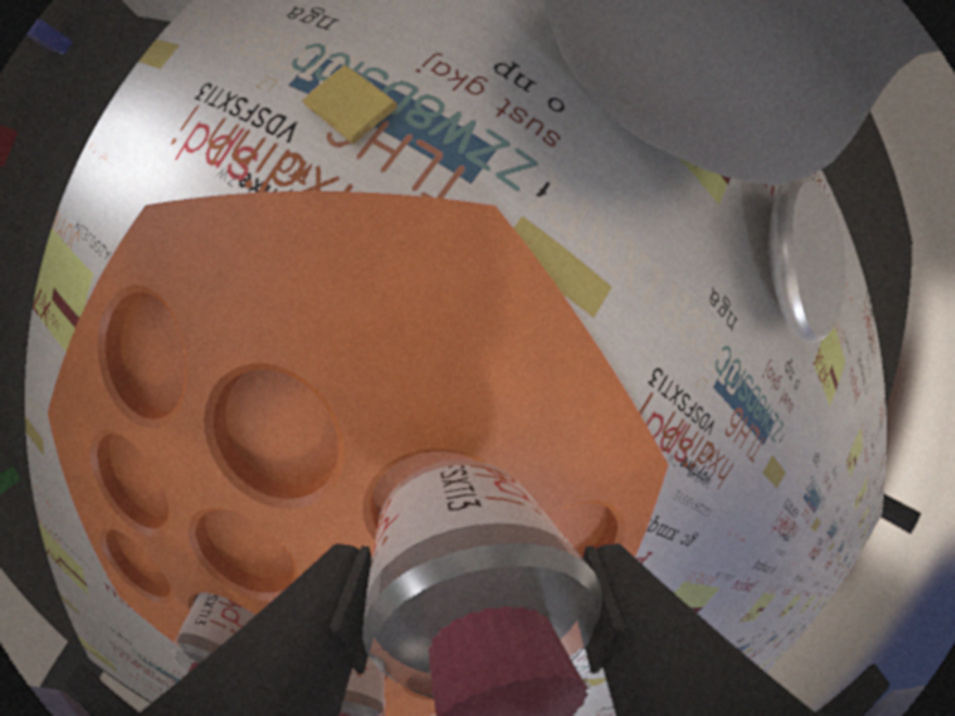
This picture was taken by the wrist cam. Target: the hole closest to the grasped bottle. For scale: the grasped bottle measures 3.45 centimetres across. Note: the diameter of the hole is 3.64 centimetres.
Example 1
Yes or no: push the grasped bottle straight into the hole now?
No. Swing the grasped bottle's back end 8 deg away from the camera, pivoting on its leading end. Move the grasped bottle 0.004 m left and 0.007 m away from the camera. Then push it straight in.

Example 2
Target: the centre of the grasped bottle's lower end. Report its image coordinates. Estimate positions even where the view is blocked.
[457, 528]

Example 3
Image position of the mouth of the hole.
[437, 514]

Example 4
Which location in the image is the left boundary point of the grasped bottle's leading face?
[389, 538]

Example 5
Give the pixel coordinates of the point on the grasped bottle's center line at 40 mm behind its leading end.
[500, 672]

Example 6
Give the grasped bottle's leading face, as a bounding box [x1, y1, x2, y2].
[388, 465, 523, 580]

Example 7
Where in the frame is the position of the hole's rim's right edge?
[503, 502]

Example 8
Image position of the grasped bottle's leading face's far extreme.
[467, 579]

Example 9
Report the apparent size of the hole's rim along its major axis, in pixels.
134 px

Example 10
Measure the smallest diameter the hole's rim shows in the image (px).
105 px

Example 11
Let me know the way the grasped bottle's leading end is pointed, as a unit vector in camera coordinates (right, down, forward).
[-0.18, -0.04, 0.98]

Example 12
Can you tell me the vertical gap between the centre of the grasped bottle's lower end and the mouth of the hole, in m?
0.016 m

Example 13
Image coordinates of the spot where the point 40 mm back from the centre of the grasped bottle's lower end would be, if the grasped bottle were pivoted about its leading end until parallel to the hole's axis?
[499, 691]

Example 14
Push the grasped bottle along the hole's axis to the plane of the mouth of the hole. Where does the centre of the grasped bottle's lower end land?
[449, 491]
